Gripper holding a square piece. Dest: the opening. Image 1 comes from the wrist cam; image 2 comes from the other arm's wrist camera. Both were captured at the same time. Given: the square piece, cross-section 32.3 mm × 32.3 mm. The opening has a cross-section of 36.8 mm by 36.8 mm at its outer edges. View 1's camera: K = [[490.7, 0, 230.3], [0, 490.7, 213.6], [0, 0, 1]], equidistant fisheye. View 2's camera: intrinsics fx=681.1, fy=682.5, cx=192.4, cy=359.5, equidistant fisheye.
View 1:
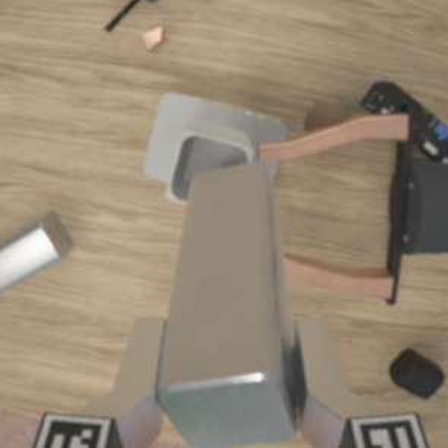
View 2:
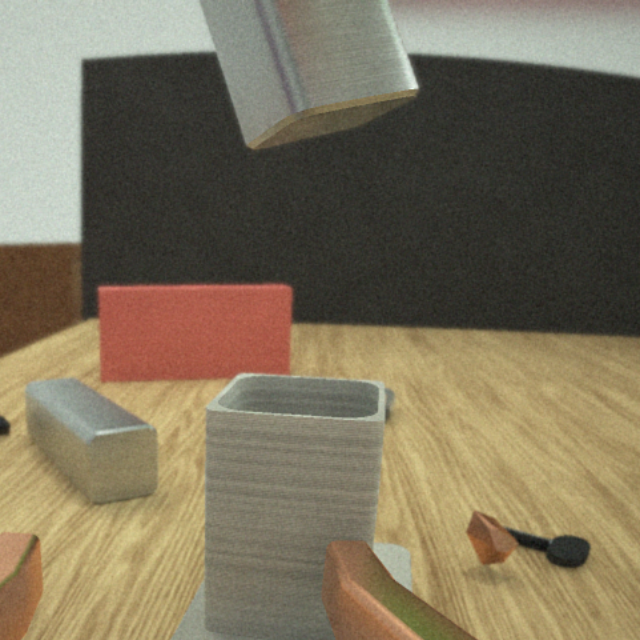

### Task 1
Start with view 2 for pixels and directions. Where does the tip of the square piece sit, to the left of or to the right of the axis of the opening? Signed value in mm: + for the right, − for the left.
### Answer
5.5

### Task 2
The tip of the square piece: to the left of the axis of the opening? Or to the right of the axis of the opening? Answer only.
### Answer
Right

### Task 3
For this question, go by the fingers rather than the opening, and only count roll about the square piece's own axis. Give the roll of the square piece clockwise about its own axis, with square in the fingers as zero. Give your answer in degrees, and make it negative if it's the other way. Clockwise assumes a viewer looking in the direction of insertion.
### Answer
-15

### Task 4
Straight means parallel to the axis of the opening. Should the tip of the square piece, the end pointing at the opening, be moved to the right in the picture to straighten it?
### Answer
No

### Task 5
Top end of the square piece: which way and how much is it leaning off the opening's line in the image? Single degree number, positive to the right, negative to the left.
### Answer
-17°

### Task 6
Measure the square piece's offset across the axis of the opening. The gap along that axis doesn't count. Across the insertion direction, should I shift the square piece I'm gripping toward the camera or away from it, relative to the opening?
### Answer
I should shift it away from the camera.

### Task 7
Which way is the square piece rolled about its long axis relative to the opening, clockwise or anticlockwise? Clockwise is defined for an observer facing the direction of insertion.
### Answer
Anticlockwise
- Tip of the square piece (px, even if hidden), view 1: [236, 199]
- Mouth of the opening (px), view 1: [208, 173]
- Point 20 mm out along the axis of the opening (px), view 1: [208, 182]
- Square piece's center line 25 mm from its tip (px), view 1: [235, 235]
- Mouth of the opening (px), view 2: [303, 394]
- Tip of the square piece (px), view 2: [332, 123]
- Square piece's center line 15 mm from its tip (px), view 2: [310, 59]
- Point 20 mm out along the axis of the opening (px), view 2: [305, 311]
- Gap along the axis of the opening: 62.7 mm
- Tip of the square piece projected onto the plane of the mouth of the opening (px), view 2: [325, 407]
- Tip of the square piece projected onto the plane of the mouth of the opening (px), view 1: [231, 167]

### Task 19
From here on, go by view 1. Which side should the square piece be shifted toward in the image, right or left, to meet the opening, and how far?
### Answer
Left, 12.3 mm

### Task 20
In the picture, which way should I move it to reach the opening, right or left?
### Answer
left
